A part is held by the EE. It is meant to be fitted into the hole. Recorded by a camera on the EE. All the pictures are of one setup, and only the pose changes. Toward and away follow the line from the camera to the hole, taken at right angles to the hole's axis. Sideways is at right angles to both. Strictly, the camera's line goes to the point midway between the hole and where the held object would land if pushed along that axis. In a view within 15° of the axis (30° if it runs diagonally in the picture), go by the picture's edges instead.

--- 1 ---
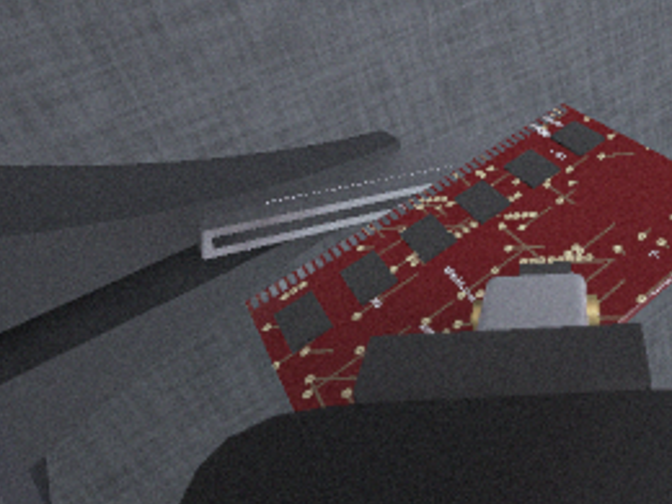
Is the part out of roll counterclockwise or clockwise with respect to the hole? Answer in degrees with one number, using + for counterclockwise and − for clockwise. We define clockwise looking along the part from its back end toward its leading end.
23
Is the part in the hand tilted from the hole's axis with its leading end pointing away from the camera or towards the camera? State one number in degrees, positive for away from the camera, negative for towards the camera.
-1
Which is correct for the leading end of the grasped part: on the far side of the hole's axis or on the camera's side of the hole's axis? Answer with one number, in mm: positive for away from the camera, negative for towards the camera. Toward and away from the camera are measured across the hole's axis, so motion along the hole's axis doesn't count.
-4
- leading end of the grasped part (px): (425, 191)
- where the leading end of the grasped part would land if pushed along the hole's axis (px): (408, 177)

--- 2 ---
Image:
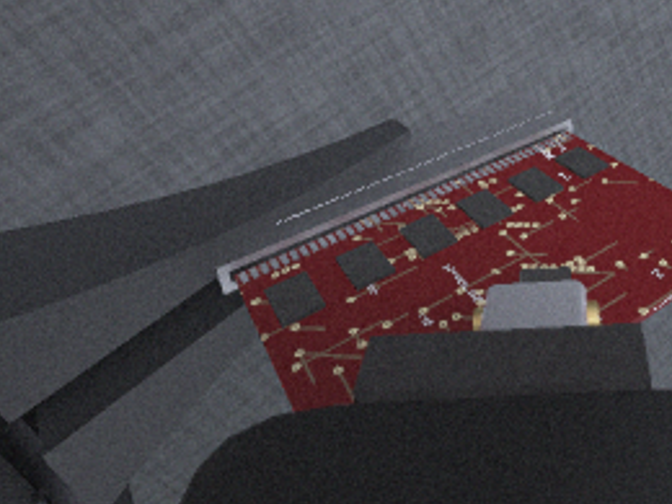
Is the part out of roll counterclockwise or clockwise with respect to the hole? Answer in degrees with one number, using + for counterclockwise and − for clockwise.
0
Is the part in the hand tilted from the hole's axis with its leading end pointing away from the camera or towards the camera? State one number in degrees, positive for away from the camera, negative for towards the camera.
0
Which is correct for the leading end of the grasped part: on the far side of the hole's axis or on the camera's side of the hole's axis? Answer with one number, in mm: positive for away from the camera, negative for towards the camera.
0
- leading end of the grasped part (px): (425, 194)
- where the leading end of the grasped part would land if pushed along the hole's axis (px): (423, 193)

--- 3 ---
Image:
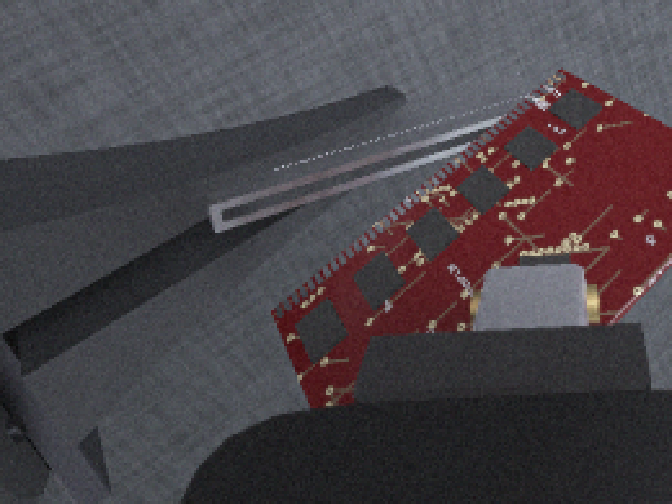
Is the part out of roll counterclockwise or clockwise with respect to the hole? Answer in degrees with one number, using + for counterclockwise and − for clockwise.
27
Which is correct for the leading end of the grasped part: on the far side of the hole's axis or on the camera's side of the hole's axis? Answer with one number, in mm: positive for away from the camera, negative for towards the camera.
3
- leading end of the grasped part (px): (430, 180)
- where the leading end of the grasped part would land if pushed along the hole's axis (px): (417, 169)

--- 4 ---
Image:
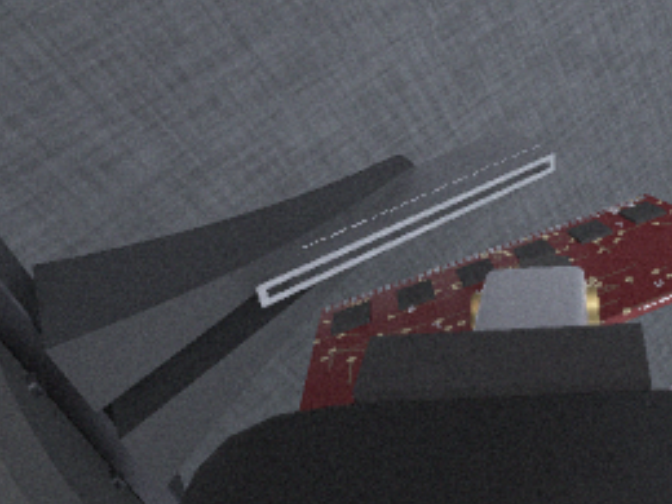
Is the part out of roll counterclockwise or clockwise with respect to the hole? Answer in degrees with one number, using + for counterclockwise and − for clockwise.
1
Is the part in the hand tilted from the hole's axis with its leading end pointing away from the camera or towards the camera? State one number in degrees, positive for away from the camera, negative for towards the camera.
29
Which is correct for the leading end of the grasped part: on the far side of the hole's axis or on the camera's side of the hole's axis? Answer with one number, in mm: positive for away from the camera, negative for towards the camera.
1
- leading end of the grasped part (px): (495, 249)
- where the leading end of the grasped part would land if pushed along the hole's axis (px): (445, 204)

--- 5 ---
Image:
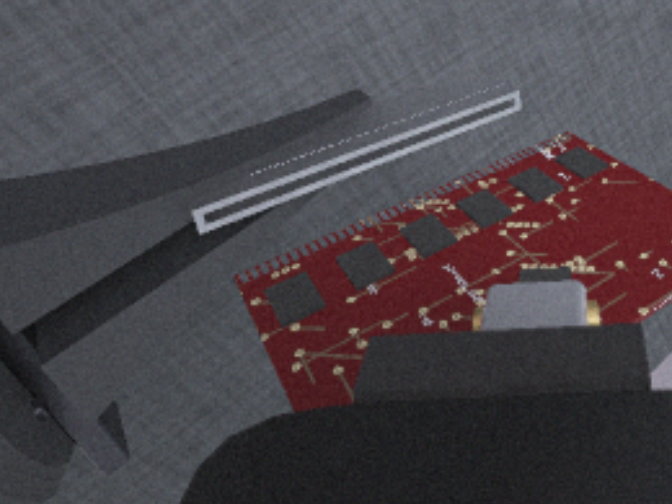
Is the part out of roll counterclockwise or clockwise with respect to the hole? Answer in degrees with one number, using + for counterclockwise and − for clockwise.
0
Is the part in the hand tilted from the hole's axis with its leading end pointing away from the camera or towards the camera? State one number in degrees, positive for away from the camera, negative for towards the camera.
0
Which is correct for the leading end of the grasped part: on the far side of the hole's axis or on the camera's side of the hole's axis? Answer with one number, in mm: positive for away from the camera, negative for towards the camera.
0
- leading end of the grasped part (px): (425, 194)
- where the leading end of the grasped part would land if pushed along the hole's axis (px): (380, 152)

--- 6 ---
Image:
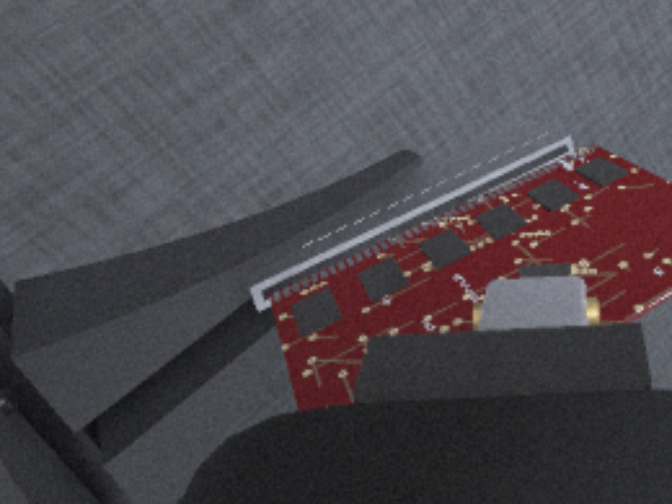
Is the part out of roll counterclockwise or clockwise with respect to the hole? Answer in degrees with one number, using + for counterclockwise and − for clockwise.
2
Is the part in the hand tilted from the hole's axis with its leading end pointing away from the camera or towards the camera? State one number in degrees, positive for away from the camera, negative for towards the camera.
4
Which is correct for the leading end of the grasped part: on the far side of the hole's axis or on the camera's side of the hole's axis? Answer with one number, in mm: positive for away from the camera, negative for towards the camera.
-3
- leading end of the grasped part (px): (449, 213)
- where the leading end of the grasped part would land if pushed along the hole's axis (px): (433, 200)

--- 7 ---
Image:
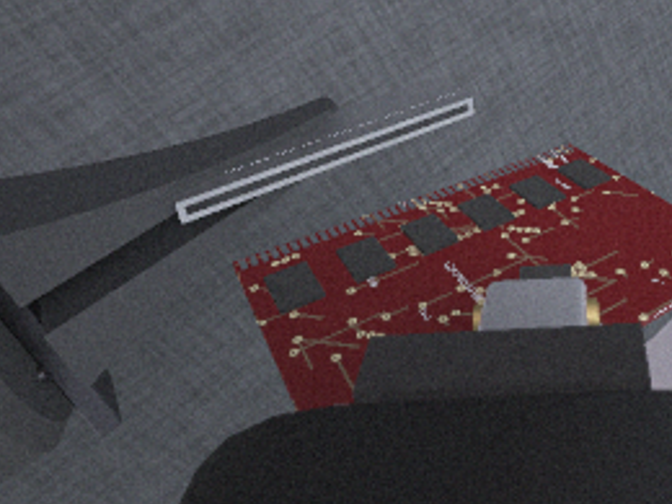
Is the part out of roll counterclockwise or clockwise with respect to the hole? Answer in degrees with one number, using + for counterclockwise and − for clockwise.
-4
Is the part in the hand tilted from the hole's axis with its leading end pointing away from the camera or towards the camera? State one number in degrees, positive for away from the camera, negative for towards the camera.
0
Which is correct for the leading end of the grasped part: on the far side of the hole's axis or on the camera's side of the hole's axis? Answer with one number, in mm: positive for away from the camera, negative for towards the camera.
-8
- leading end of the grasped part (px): (427, 196)
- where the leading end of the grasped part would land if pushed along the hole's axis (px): (347, 120)

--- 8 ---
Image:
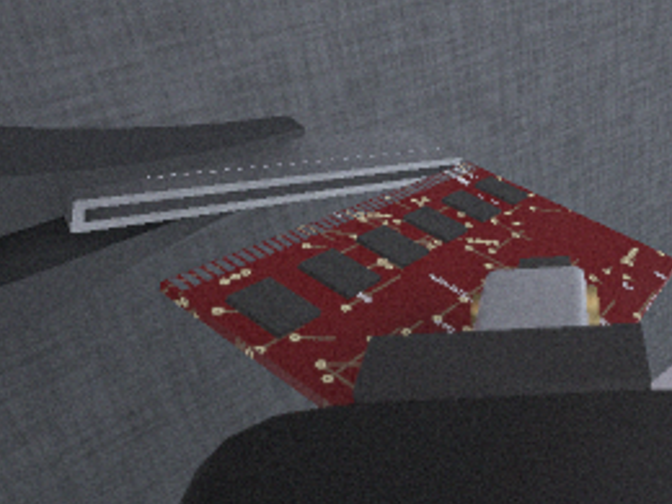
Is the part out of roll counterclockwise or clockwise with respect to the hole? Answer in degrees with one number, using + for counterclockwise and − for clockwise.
-1
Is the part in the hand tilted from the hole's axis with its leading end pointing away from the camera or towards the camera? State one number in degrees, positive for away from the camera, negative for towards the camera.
-16
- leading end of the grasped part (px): (355, 207)
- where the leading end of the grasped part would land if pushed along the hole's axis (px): (309, 167)
